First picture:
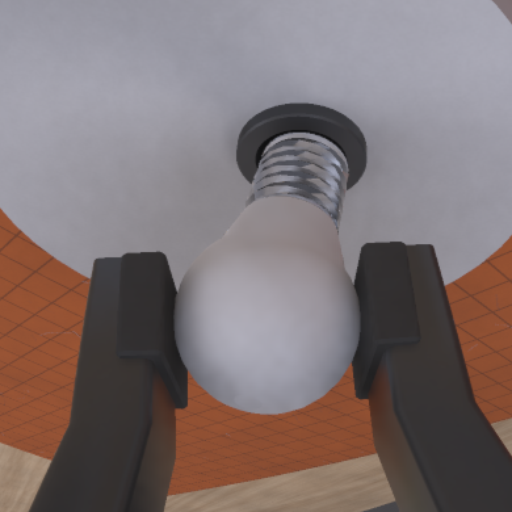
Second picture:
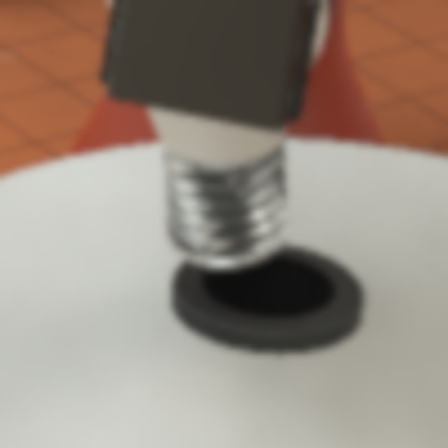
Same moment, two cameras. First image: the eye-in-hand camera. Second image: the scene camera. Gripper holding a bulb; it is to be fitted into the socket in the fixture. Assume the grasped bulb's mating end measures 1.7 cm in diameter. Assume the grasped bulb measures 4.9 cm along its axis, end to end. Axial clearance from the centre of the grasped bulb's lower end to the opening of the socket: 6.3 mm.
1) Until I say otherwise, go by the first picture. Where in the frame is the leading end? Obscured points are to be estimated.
[305, 164]
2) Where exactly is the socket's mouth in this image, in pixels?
[301, 162]
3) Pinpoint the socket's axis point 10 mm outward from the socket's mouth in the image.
[298, 201]
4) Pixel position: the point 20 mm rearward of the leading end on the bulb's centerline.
[285, 245]
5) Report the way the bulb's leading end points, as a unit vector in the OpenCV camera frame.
[0.12, -0.74, 0.66]
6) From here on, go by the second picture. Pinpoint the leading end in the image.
[226, 235]
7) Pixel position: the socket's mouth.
[268, 285]
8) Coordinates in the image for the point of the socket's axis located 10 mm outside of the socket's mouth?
[274, 219]
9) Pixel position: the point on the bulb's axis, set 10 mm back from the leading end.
[223, 173]
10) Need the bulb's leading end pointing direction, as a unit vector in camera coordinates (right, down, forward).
[0.03, 0.89, 0.45]
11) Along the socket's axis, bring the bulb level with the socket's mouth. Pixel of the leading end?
[222, 276]
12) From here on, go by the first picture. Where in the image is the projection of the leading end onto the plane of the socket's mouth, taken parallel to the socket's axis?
[306, 140]
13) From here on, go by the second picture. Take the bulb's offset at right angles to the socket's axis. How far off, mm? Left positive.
6.3 mm
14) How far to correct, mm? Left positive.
-6.3 mm
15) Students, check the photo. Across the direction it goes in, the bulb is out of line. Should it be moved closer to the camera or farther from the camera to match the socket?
Closer
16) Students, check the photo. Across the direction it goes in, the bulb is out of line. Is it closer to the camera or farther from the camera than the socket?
Farther
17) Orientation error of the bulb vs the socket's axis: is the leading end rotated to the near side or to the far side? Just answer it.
Far side
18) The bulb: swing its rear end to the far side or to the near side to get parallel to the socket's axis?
Far side
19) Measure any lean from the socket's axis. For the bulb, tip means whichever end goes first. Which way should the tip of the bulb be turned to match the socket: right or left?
Left
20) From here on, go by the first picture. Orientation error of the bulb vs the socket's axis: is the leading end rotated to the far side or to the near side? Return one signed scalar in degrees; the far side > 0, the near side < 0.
5
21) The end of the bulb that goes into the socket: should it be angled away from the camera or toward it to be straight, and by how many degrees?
Toward the camera, 5°
